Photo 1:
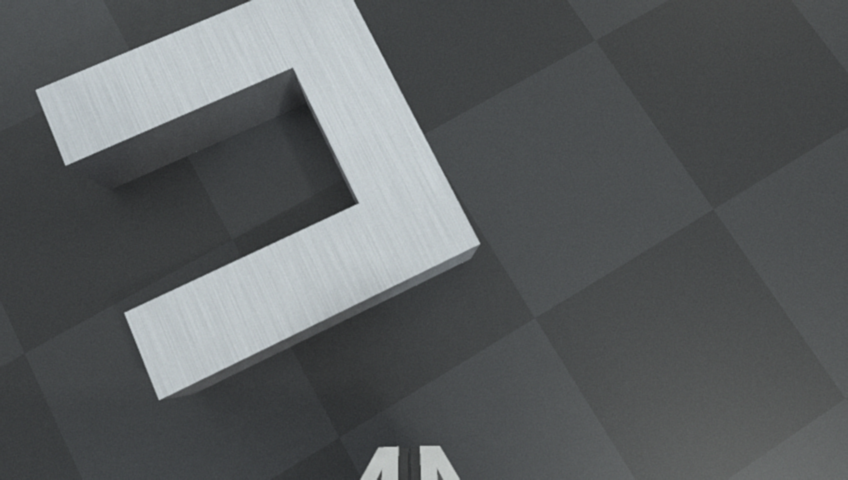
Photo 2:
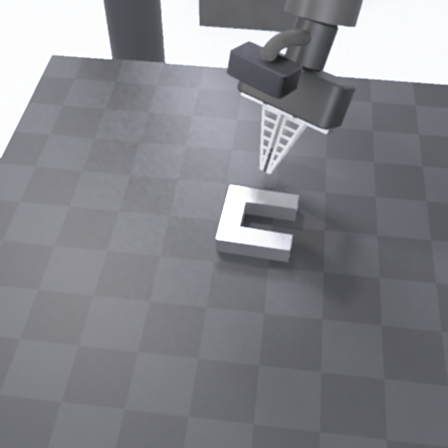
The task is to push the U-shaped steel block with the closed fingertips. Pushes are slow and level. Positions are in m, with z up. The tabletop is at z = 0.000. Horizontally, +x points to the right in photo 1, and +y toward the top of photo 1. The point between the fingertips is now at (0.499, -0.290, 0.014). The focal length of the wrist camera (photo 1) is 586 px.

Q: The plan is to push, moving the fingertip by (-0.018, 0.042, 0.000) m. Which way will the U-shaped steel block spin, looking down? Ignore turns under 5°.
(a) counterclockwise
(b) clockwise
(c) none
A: c

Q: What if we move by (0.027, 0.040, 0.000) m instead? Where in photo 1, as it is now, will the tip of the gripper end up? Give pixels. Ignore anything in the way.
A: (536, 257)

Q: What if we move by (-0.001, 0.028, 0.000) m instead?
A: (406, 311)
